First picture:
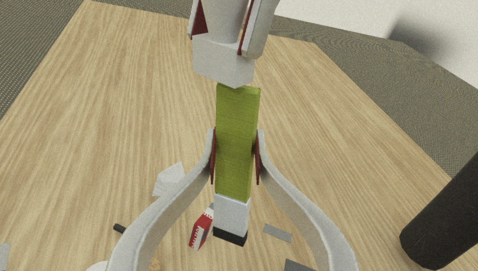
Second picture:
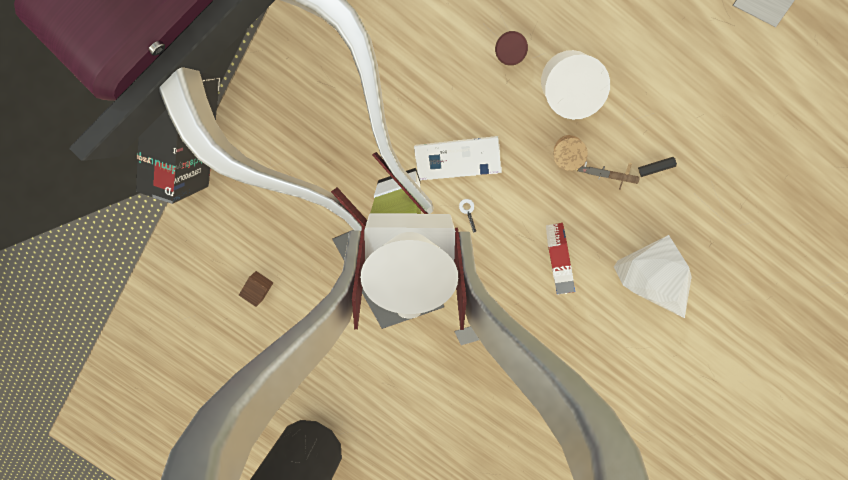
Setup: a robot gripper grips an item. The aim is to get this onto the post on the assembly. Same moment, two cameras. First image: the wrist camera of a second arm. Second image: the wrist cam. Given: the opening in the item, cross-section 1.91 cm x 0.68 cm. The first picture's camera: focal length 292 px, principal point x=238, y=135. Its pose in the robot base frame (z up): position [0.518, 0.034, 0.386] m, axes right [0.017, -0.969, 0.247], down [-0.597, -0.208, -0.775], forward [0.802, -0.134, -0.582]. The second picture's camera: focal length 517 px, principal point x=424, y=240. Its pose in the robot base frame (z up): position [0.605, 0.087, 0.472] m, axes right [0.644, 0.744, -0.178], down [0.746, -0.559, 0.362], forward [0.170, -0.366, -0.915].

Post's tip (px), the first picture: x=238, y=85
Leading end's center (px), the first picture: x=222, y=76
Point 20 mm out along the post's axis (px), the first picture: x=241, y=35
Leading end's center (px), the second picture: x=410, y=232
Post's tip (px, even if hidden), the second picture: x=392, y=242
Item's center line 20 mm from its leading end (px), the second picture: x=409, y=255
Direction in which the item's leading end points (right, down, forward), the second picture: [-0.02, -0.31, 0.95]
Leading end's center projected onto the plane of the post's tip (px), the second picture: x=410, y=229
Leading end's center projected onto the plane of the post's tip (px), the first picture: x=222, y=84
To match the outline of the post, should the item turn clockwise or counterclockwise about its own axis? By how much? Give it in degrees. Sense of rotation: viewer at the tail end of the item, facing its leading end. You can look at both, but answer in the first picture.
19° counterclockwise
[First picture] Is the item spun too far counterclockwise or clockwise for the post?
Clockwise
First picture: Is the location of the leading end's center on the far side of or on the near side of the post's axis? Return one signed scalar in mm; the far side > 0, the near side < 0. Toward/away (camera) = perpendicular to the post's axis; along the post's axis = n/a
+0.6
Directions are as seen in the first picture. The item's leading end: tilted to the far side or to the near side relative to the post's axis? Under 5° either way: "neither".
neither
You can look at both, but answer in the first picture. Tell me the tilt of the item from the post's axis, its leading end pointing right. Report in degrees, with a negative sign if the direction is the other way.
0
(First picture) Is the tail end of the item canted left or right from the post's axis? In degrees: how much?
0°
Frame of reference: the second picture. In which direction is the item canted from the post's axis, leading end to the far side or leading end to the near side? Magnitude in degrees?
0°
